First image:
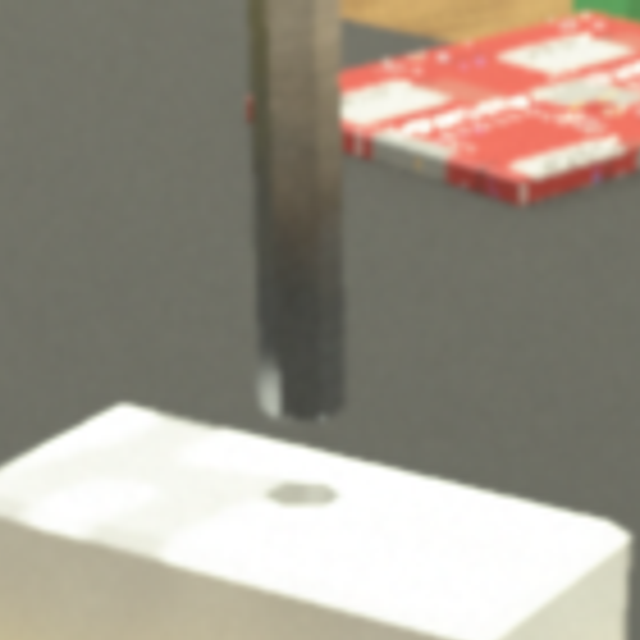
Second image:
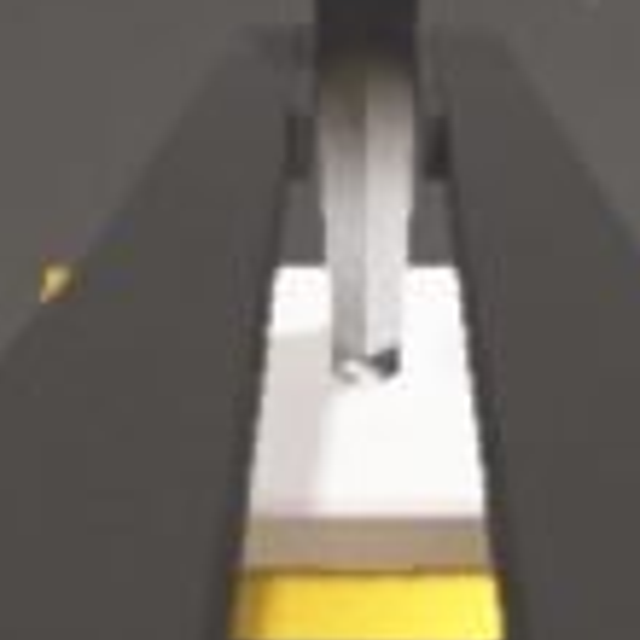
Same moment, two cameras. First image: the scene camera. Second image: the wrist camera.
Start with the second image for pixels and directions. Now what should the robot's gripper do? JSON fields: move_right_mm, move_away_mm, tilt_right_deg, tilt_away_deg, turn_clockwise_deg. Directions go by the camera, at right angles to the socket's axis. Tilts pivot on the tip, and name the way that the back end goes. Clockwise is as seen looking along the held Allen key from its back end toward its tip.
{"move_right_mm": 0.1, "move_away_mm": 0.0, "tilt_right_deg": 0, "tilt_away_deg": 0, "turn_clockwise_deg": 0}
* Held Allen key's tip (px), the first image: [302, 410]
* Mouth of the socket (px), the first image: [304, 495]
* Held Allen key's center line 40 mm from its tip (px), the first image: [294, 42]
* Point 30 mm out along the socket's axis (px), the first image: [299, 235]
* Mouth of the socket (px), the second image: [366, 354]
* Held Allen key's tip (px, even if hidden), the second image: [366, 322]
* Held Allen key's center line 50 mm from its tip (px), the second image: [366, 108]
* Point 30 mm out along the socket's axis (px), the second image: [367, 249]
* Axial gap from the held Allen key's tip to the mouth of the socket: 10 mm
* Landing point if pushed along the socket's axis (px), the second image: [366, 354]
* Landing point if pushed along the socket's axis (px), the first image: [304, 494]
